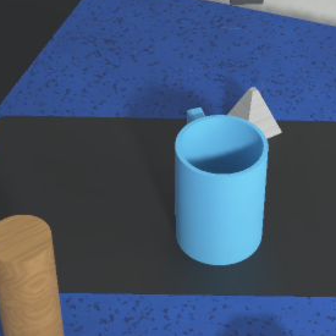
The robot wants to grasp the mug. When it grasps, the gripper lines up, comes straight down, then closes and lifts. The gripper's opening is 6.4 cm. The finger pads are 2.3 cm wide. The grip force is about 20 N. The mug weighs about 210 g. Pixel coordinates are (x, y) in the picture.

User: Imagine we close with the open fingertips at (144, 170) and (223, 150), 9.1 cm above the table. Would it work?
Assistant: Yes.
